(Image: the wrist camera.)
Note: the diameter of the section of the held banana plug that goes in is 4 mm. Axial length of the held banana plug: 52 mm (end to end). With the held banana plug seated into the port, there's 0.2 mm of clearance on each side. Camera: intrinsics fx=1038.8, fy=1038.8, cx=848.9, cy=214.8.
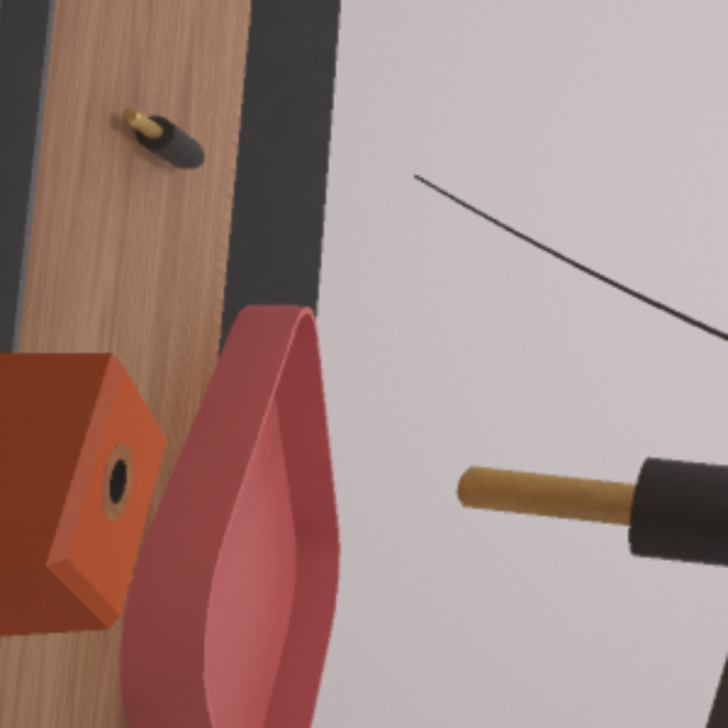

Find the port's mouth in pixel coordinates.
[117, 481]

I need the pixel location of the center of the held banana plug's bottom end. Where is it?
[463, 485]

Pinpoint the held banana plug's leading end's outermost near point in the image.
[457, 485]

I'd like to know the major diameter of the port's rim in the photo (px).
46 px

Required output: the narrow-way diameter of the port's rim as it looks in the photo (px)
16 px

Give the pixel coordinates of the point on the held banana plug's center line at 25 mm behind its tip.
[712, 513]

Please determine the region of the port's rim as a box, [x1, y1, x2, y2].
[108, 458, 126, 504]

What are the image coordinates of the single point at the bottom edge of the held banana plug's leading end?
[460, 500]

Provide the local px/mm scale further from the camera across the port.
3.8

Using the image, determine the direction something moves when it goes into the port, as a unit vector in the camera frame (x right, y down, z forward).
[-0.96, -0.03, -0.28]

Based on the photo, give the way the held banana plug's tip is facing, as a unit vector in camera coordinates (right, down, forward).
[-0.99, -0.10, 0.05]

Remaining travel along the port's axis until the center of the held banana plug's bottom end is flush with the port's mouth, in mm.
32.1 mm

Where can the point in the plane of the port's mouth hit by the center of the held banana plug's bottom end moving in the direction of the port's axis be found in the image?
[85, 499]

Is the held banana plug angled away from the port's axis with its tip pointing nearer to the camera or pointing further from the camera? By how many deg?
further, 18°

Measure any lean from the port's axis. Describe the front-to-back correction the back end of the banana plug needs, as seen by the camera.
Leaning away from the camera

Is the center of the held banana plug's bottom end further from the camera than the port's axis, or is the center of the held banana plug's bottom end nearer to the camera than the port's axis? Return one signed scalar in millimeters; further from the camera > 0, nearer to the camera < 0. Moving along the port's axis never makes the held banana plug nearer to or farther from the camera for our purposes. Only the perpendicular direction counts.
-7.4

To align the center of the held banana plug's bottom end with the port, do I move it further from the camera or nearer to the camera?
further

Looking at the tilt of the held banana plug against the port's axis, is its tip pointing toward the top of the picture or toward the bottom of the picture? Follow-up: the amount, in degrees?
up, 8°

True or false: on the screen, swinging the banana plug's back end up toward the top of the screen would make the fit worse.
False

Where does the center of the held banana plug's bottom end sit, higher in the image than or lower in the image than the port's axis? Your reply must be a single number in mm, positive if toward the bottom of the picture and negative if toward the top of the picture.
1.6

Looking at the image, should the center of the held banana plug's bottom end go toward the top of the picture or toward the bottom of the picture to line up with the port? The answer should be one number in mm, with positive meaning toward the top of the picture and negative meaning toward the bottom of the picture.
1.6
